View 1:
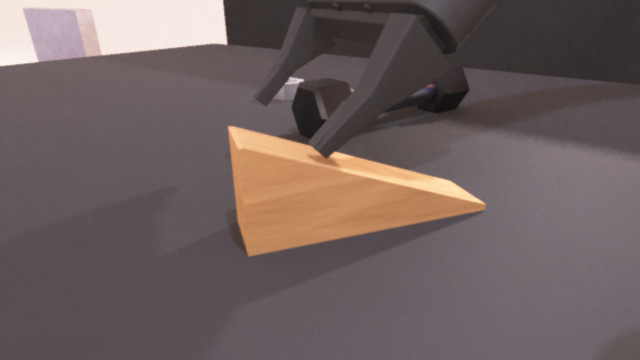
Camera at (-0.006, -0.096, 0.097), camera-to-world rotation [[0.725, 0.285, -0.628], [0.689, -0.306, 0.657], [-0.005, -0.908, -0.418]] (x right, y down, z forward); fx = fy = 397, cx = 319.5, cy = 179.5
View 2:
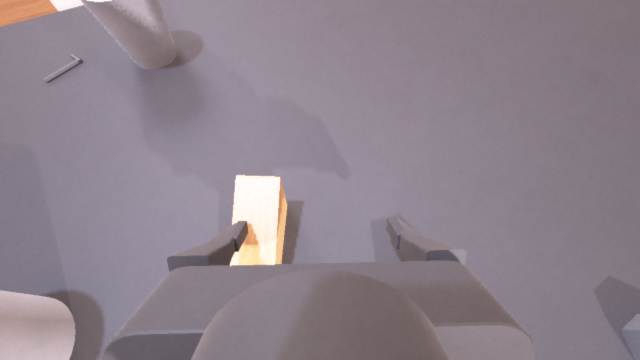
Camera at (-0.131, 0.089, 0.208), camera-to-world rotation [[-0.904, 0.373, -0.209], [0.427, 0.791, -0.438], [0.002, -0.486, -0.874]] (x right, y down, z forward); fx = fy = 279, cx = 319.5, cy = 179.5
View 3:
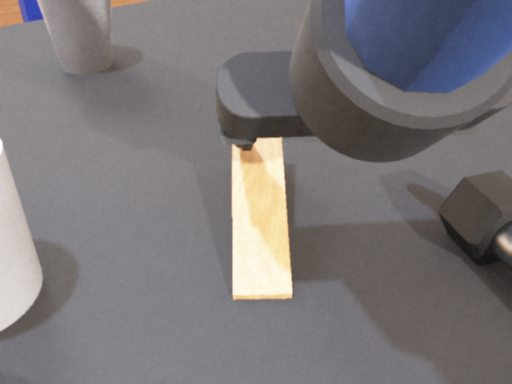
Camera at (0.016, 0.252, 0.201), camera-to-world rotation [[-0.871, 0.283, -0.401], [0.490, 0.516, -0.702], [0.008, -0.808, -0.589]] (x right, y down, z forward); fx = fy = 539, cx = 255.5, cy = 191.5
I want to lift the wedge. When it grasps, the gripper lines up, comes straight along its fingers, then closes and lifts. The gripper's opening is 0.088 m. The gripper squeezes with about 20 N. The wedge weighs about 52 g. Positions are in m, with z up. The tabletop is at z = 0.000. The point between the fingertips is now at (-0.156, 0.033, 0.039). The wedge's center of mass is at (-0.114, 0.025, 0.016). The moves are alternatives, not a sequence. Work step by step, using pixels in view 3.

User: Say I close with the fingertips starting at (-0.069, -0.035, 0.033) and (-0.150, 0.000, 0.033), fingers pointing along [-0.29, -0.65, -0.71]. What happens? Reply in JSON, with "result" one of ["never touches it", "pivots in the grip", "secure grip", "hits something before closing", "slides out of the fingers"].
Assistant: Open fingertips: (147, 133) and (287, 127)
Their height above the table: 0.033 m
Way in: clear.
The fingers overlap it by 0.015 m from their tips.
Width at the pads: 0.031 m
Once gripped, the pads press on it about 5° from head-on.
Weight: about 52 g
Center of mass: (257, 184)
The pads can hold that.
Answer: {"result": "secure grip"}

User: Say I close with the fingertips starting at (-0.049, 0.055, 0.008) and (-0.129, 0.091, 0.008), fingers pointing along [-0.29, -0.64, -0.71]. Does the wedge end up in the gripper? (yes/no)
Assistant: Open fingertips: (175, 260) and (342, 251)
Their height above the table: 0.008 m
Way in: clear.
The fingers overlap it by 0.005 m from their tips.
Width at the pads: 0.029 m
Once gripped, the pads press on it head-on.
Weight: about 52 g
Center of mass: (257, 184)
The pads can hold that.
Answer: yes

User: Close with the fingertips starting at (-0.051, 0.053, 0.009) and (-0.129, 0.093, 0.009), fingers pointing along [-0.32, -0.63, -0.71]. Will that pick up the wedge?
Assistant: Open fingertips: (177, 256) and (345, 252)
Their height above the table: 0.009 m
Way in: clear.
The fingers overlap it by 0.004 m from their tips.
Width at the pads: 0.028 m
Once gripped, the pads press on it head-on.
Weight: about 52 g
Center of mass: (257, 184)
The pads can hold that.
Answer: Yes.

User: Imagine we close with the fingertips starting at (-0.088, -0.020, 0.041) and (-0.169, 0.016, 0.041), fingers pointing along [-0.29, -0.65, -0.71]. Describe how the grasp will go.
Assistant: Open fingertips: (184, 124) and (327, 119)
Their height above the table: 0.041 m
Way in: clear.
The fingers overlap it by 0.004 m from their tips.
Width at the pads: 0.029 m
Once gripped, the pads press on it head-on.
Weight: about 52 g
Center of mass: (257, 184)
The pads can hold that.
Answer: It's held firmly, and lifts cleanly.
